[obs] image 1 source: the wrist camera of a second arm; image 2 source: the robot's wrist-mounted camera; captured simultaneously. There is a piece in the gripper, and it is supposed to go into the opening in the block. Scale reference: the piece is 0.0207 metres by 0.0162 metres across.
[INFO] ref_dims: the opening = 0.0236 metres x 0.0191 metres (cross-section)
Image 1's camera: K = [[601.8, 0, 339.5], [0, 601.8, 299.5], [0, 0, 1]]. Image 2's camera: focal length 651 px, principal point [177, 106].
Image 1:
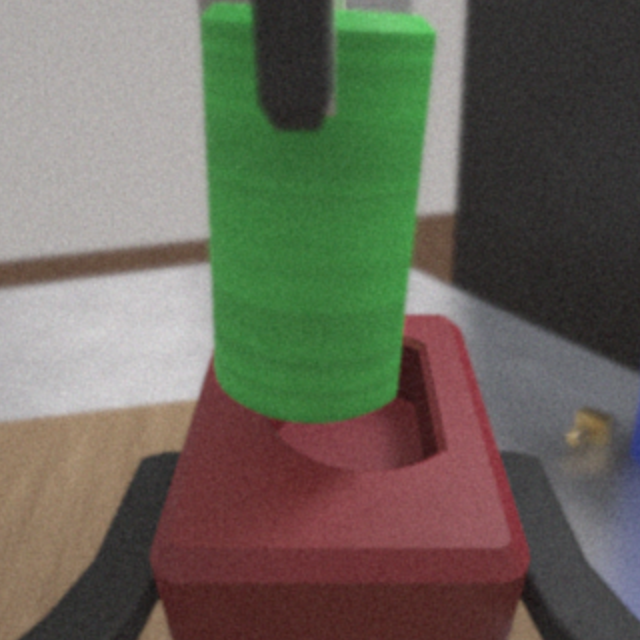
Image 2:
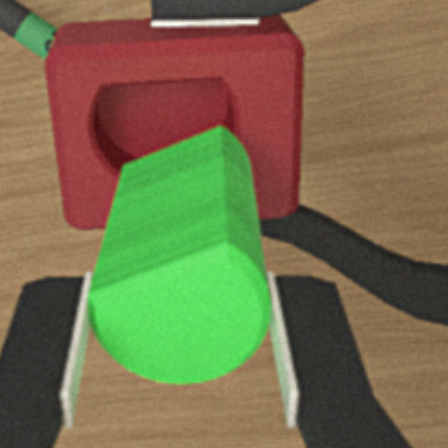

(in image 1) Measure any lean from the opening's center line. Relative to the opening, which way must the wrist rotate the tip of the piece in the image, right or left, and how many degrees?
Right, 3 degrees

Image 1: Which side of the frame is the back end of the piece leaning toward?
Right

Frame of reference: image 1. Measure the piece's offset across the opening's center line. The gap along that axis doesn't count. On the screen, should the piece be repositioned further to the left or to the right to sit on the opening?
It should be repositioned further to the right.

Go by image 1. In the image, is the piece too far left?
Yes

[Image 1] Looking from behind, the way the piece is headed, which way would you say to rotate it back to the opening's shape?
Clockwise.

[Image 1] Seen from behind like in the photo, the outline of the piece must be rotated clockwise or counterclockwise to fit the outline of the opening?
clockwise

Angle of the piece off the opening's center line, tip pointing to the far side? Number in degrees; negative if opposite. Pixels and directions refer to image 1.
-5

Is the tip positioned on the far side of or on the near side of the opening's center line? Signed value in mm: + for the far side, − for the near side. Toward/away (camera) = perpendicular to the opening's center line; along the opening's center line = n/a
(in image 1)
-3.1

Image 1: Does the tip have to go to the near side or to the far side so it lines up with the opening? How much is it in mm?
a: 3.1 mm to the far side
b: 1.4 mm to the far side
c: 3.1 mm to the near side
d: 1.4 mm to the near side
a
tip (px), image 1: [311, 371]
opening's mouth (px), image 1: [366, 390]
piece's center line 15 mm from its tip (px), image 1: [316, 242]
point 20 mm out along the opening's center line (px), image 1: [370, 236]
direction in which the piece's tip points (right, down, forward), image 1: [-0.05, 0.90, 0.44]
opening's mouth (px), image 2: [164, 126]
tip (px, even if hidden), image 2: [187, 174]
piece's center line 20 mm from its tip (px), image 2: [182, 240]
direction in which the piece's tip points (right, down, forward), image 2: [0.04, -0.34, 0.94]
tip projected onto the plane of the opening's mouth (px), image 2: [185, 158]
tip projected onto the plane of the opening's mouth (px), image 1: [312, 408]
